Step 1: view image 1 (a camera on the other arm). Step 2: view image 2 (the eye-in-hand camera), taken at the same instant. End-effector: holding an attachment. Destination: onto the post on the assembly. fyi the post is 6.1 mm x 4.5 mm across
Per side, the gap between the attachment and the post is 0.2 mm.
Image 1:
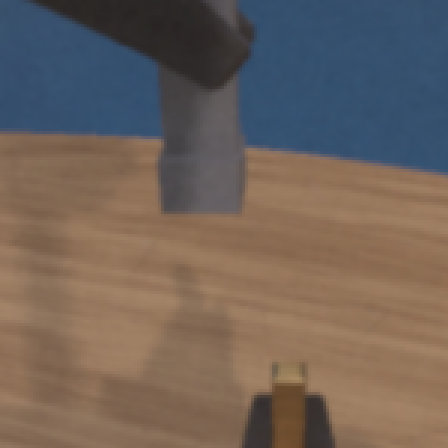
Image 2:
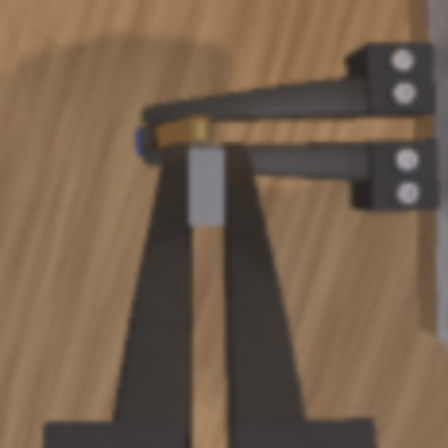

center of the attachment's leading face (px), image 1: (204, 198)
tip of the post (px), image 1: (288, 369)
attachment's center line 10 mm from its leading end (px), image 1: (201, 136)
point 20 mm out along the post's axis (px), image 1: (288, 296)
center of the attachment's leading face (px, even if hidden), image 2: (206, 187)
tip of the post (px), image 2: (202, 130)
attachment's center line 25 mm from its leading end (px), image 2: (206, 186)
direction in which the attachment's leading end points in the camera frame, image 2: [0.01, 0.02, 1.00]
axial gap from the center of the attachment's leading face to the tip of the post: 0.034 m
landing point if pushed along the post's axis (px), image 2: (169, 185)
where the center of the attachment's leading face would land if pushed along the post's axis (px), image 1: (221, 334)

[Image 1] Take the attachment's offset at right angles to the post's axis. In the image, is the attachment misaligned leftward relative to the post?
Yes

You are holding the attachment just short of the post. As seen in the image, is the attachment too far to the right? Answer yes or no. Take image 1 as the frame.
No

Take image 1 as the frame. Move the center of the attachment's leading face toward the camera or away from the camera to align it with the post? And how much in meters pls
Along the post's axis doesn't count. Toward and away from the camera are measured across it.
0.009 m toward

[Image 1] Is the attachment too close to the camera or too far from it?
Too far

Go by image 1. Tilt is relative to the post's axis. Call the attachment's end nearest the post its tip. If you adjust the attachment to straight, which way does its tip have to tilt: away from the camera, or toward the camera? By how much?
Away from the camera, 14 degrees

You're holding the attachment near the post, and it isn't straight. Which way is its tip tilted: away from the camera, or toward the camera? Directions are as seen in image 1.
toward

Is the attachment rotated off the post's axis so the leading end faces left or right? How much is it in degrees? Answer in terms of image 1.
2° left

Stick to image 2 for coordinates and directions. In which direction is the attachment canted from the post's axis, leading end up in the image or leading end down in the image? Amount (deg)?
1° down
